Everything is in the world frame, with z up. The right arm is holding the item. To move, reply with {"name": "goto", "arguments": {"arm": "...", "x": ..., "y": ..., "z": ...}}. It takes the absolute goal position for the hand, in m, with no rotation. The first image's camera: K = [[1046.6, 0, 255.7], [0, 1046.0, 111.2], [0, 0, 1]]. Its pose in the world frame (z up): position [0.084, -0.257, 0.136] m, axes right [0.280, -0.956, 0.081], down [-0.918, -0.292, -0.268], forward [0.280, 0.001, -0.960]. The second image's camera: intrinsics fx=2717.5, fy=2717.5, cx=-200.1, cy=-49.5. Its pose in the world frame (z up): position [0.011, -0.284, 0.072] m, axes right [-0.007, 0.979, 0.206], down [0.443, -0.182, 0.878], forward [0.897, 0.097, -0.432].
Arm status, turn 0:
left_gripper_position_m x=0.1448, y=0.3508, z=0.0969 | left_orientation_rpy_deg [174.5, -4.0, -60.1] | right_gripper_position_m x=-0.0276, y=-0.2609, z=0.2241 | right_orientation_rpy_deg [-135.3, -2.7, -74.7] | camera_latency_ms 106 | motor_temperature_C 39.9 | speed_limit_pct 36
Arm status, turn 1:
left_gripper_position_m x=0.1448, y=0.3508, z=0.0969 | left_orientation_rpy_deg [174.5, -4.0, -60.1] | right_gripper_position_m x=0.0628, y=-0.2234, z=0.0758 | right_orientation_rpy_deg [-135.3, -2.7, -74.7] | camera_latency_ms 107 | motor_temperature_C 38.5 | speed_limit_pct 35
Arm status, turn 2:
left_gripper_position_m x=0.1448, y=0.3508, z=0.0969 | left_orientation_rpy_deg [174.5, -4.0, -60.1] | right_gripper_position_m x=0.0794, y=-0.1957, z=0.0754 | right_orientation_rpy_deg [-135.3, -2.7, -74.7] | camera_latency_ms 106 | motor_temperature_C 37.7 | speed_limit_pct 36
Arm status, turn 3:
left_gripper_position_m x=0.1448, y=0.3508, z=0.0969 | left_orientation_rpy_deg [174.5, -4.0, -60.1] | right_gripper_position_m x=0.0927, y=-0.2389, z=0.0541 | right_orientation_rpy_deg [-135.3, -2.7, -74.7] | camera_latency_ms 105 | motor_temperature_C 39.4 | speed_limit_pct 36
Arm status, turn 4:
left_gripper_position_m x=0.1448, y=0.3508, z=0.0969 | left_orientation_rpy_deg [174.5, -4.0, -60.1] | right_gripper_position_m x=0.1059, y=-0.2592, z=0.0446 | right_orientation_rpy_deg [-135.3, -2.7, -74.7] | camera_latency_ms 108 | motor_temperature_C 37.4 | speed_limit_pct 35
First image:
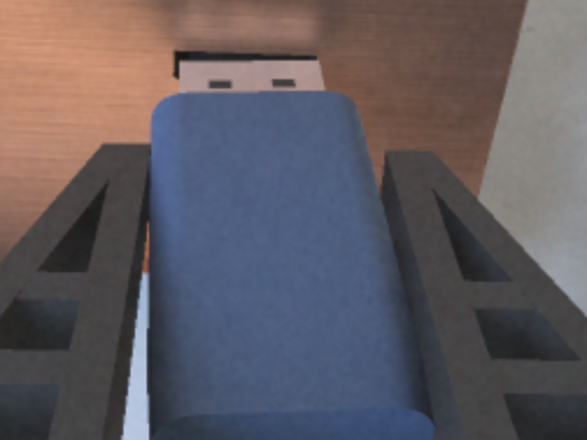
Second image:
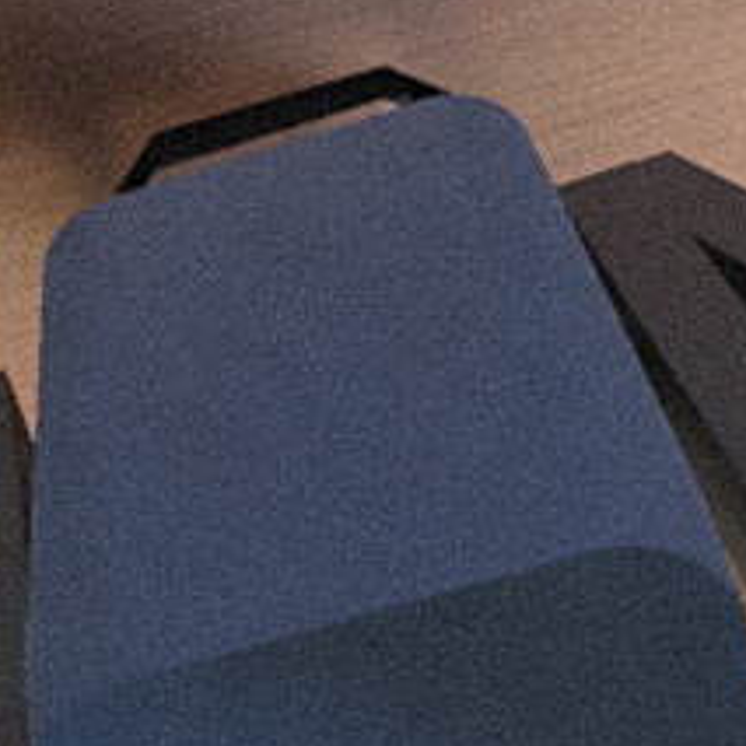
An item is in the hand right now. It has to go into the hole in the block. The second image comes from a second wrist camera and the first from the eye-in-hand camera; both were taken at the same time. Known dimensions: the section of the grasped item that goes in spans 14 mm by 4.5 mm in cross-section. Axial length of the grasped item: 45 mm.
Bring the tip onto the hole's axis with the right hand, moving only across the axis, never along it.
{"name": "goto", "arguments": {"arm": "right", "x": 0.1054, "y": -0.2590, "z": 0.0441}}

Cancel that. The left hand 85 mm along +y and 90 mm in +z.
{"name": "goto", "arguments": {"arm": "left", "x": 0.1448, "y": 0.4358, "z": 0.1869}}

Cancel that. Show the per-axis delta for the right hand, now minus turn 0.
x=0.1335, y=0.0017, z=-0.1795

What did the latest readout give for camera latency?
108 ms
